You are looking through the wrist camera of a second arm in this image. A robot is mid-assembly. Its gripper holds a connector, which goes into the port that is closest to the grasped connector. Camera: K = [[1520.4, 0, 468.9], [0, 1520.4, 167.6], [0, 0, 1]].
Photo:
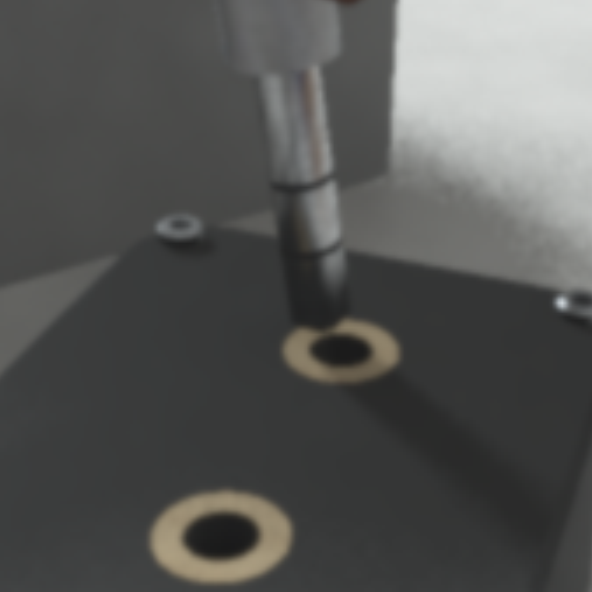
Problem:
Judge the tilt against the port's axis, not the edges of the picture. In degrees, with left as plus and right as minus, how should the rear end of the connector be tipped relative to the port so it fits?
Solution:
-9°

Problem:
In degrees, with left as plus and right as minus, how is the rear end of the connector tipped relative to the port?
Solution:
+9°

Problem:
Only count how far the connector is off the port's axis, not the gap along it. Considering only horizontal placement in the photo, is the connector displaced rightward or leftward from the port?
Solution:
It's displaced leftward.

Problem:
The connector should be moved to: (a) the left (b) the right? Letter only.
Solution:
b
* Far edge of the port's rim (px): (341, 333)
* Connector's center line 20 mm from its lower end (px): (296, 147)
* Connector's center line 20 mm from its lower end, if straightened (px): (326, 148)
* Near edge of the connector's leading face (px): (321, 332)
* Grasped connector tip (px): (321, 322)
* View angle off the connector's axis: 60°
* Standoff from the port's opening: 2.3 mm

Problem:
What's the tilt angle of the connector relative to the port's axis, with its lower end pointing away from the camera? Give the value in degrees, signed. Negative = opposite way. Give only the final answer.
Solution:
-1

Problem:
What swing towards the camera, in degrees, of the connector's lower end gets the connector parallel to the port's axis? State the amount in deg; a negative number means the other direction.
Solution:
-1
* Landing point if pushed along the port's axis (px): (321, 341)
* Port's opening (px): (341, 350)
